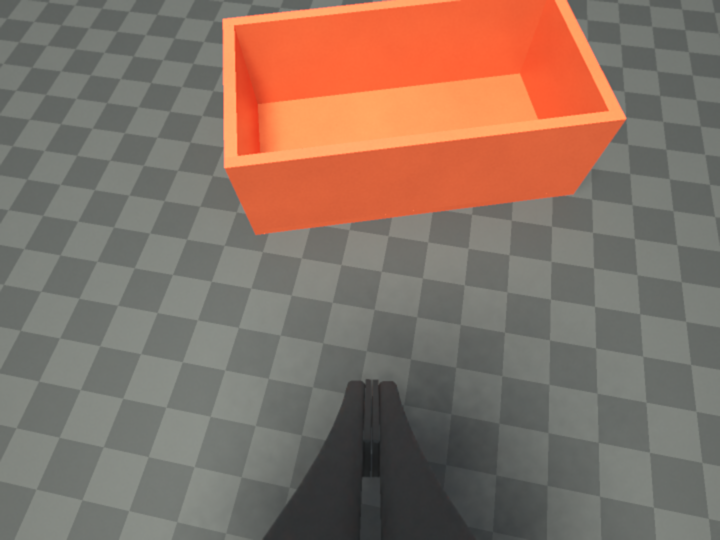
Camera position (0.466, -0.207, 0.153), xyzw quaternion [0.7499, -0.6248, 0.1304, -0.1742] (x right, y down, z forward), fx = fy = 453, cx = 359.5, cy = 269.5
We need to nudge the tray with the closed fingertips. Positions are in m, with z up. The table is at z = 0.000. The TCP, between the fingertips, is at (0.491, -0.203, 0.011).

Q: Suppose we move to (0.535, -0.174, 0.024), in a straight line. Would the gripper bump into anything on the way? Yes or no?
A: No
